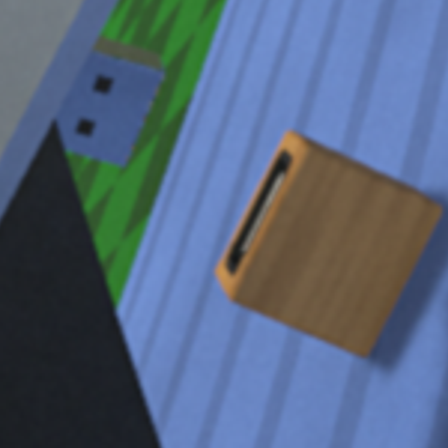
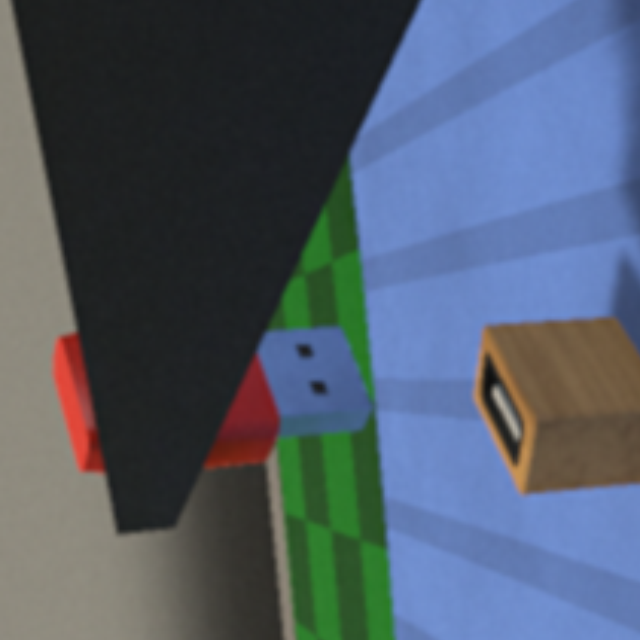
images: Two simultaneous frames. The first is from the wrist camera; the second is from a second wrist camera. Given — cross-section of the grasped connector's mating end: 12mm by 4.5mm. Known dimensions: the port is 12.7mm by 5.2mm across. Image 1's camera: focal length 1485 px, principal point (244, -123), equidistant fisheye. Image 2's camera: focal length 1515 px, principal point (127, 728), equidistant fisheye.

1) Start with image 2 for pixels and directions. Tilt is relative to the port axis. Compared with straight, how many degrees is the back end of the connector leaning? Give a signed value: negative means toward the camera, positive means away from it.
-11°

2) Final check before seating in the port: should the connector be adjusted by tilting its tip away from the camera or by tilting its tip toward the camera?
It should be adjusted by tilting its tip 11° toward the camera.

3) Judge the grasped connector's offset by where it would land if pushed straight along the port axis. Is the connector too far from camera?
Yes

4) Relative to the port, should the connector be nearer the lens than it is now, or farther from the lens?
Nearer

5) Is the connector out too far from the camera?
Yes

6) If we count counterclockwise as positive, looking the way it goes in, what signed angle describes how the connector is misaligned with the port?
-17°

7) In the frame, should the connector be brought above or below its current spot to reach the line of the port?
Below

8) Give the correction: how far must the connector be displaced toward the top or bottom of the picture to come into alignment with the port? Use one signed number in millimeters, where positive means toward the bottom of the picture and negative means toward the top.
+5.0 mm

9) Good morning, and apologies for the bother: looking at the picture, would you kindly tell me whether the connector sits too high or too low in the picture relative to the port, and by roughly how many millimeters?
Too high, by 5.0 mm
